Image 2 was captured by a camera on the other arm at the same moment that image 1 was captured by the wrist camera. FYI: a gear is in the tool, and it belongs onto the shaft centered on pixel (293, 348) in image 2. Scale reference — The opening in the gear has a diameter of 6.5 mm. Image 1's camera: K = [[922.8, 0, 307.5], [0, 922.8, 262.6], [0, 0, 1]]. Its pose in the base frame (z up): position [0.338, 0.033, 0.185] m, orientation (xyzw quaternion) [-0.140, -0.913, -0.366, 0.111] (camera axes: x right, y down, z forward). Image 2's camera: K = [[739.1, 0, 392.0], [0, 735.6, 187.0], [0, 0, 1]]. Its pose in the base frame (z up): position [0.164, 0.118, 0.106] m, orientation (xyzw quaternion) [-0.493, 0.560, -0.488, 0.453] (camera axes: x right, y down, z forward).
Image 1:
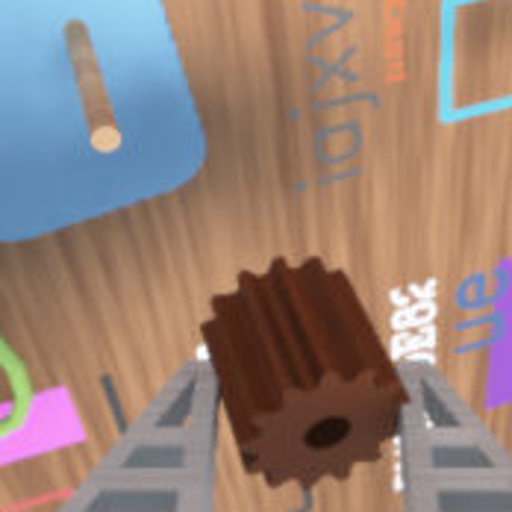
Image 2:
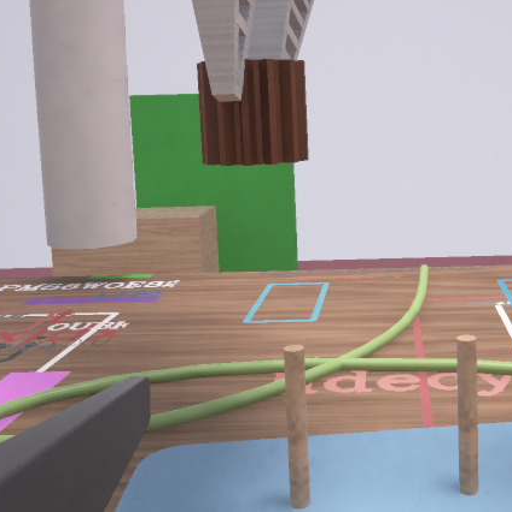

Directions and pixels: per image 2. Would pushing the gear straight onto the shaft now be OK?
No. Move the gear 6.8 mm right and 16.2 mm to the far side. Then slide it straight on.
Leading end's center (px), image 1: [279, 316]
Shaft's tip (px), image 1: [106, 139]
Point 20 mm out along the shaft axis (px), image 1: [124, 206]
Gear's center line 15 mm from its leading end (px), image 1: [310, 393]
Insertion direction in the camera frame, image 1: [-0.31, -0.64, 0.71]
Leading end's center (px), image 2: [256, 161]
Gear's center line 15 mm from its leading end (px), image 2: [253, 94]
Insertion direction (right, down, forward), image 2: [0.03, 0.99, 0.11]
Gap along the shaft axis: 49.2 mm
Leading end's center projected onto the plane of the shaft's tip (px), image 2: [266, 372]
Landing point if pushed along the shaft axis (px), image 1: [203, 134]
